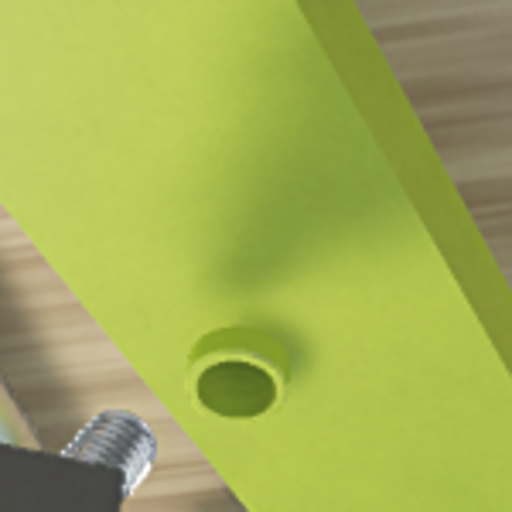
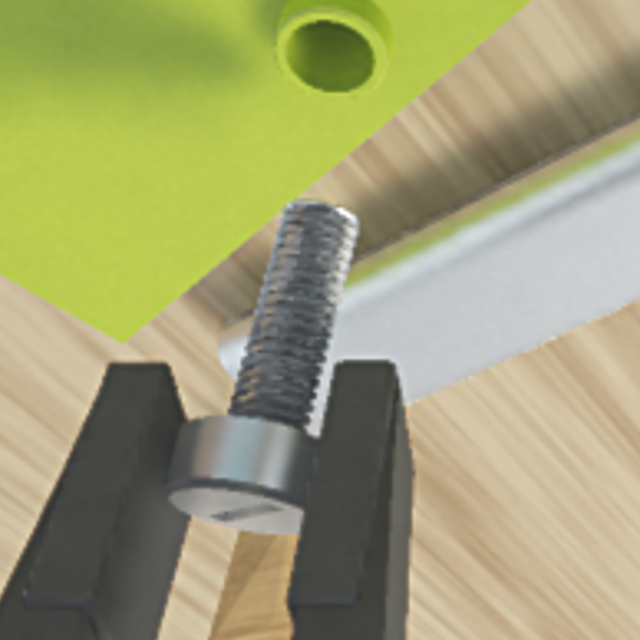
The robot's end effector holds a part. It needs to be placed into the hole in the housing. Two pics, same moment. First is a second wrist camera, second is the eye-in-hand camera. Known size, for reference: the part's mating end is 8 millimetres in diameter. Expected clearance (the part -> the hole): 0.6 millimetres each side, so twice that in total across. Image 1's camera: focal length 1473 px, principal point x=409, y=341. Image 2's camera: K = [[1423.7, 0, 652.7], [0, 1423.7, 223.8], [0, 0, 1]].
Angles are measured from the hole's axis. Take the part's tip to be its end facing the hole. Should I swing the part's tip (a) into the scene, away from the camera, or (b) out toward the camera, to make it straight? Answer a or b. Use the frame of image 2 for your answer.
a
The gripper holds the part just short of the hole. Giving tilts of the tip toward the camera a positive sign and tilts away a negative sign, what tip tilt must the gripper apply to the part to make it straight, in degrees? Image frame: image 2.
-21°
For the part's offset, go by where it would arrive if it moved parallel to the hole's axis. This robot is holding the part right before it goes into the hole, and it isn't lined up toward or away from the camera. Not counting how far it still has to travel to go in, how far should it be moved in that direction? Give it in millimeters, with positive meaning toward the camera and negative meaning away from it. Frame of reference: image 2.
+11 mm
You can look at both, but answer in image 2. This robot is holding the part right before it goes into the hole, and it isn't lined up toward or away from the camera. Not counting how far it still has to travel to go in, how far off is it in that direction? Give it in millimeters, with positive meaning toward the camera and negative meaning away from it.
-11 mm
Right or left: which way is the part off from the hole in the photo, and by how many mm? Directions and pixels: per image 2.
Right, 3 mm
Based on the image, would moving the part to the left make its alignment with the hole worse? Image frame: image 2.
No
